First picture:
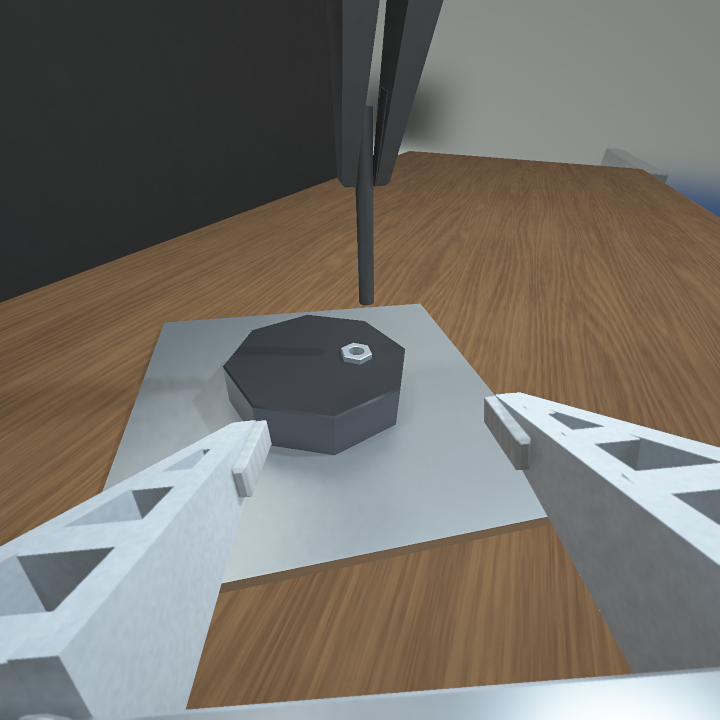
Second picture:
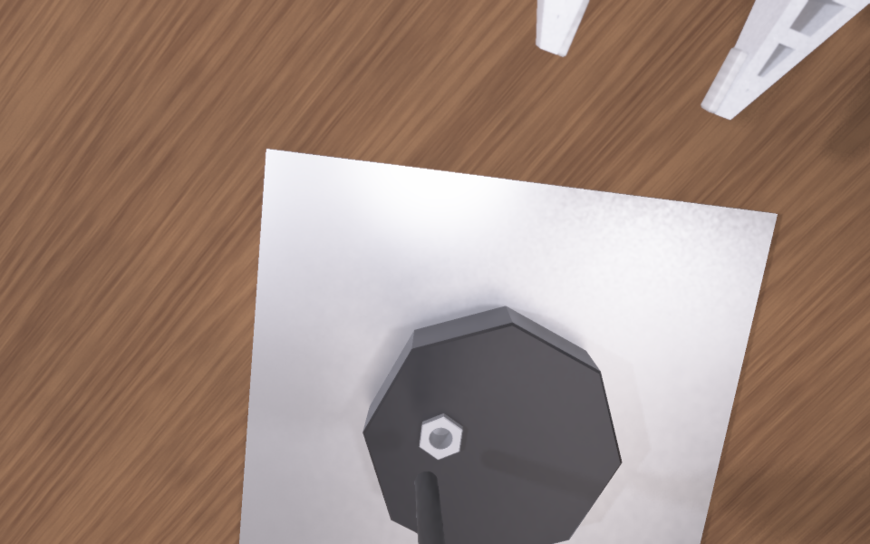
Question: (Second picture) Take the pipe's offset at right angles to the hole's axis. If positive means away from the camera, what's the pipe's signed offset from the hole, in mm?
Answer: +1.1 mm
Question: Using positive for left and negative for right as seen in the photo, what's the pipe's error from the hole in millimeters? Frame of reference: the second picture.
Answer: +5.0 mm
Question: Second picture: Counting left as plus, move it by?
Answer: -5.0 mm
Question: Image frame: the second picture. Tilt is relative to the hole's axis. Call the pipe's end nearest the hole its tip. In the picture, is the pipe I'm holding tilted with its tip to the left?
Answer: Yes
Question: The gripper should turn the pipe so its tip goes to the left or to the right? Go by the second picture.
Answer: So the tip goes to the right.
